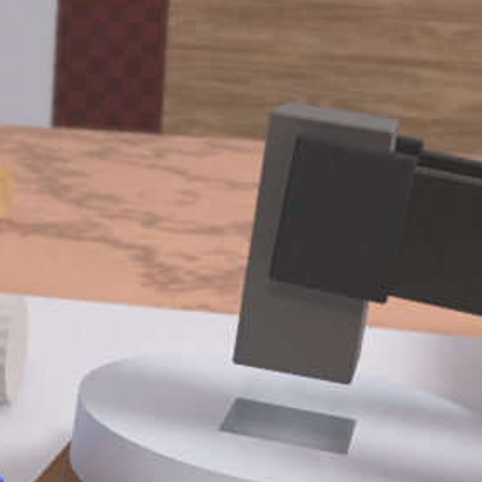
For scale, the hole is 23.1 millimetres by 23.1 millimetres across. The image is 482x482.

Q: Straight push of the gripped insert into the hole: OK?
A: Yes. It's lined up and straight, so push it straight in.

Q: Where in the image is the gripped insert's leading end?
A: (297, 361)

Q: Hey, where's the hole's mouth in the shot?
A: (289, 425)

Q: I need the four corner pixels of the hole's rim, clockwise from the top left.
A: (236, 397), (357, 419), (346, 455), (217, 430)

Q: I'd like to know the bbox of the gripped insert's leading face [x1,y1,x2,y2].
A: [234, 339, 357, 385]

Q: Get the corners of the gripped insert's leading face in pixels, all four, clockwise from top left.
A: (250, 339), (357, 358), (348, 385), (234, 364)

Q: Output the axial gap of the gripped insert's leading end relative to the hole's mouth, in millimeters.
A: 12 mm

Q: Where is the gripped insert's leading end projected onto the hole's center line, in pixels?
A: (299, 361)

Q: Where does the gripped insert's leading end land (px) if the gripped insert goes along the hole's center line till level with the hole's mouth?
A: (287, 425)

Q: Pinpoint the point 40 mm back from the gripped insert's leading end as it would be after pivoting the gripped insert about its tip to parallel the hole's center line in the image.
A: (332, 144)

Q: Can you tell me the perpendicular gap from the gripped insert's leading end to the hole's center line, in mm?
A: 0 mm
